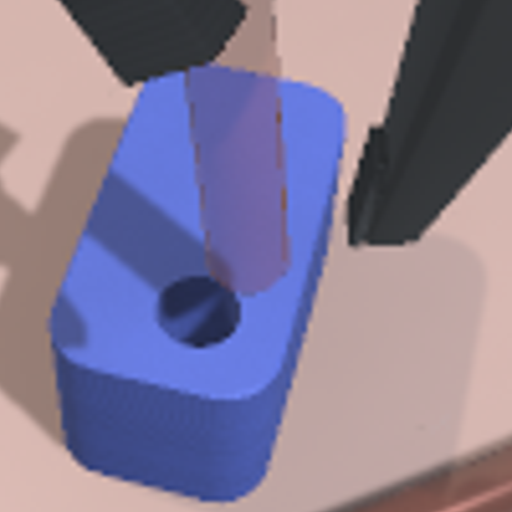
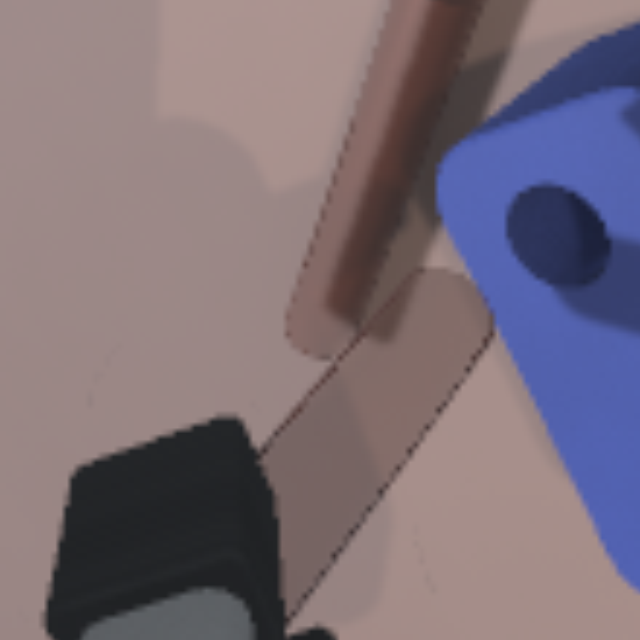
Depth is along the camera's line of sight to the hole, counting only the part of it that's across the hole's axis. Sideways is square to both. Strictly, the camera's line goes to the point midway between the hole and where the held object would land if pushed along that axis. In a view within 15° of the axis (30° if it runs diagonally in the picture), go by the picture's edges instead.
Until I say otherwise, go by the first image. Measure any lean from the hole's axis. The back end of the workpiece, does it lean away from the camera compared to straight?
Yes

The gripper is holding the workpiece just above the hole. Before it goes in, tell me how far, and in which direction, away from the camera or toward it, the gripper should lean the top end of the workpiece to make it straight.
4 degrees, toward the camera

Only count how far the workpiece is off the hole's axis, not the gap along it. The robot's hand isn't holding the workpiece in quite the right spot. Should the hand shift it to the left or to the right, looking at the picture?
It should shift it to the left.

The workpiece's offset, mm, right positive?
7.9 mm

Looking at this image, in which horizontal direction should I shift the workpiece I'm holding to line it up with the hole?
To the left.

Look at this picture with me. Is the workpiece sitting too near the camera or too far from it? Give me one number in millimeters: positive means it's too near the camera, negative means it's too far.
+1.6 mm

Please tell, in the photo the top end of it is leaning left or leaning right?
left

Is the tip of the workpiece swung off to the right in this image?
Yes.
